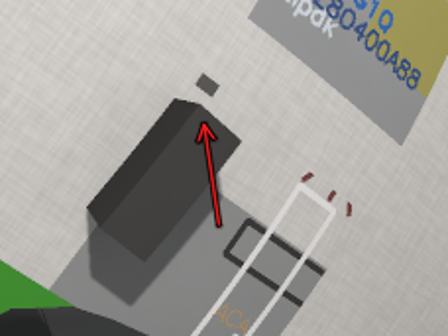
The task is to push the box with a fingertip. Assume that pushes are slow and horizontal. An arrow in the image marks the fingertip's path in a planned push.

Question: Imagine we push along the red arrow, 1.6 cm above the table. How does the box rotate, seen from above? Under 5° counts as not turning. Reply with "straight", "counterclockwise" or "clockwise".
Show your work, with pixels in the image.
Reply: The push goes from (219, 225) to (204, 124).
In the image, it goes mostly up.
The center of mass is at (161, 176).
The push's line passes right of the center of mass.
Pushing up, right of the center of mass, turns it counterclockwise.
Answer: counterclockwise
